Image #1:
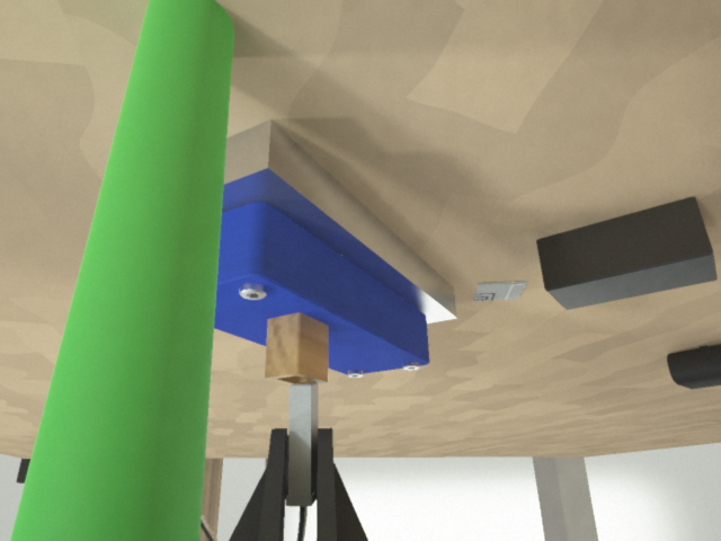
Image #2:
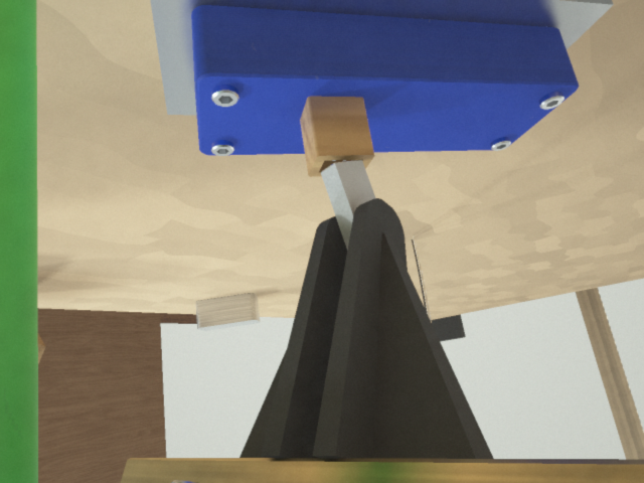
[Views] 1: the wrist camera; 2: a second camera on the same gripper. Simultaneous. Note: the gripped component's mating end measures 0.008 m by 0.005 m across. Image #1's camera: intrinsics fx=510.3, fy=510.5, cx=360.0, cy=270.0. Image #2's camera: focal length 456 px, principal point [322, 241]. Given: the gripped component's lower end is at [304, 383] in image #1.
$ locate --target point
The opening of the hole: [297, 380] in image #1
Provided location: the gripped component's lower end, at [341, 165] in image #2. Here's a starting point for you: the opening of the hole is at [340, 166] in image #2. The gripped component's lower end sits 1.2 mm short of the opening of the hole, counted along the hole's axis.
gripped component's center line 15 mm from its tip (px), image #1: [304, 451]
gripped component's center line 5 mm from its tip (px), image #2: [348, 187]
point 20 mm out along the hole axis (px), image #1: [294, 471]

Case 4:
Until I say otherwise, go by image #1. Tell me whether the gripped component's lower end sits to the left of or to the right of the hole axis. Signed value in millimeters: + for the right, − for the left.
1.7

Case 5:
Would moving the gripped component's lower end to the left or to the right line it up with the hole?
left
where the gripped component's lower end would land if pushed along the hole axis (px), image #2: [340, 160]
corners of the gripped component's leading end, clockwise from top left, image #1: [289, 384], [298, 382], [318, 382], [311, 384]
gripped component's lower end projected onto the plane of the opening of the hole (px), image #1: [304, 378]

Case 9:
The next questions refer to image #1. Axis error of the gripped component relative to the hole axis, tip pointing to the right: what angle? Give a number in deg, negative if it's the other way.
-1

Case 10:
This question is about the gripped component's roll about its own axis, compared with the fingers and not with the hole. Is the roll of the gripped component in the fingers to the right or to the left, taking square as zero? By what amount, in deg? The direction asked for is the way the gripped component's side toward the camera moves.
12 degrees left
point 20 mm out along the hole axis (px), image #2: [355, 253]

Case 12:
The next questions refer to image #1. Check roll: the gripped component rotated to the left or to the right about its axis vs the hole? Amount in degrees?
22 degrees right

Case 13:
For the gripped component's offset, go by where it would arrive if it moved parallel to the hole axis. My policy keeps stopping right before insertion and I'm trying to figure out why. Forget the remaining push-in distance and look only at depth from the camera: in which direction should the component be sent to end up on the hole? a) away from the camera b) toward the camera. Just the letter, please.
a

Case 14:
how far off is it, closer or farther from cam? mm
closer, 2.3 mm

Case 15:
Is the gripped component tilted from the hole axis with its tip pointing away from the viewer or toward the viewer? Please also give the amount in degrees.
15 degrees toward

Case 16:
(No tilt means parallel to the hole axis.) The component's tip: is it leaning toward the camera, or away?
toward

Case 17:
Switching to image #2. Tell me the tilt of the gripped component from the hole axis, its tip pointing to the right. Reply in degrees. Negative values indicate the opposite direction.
-9
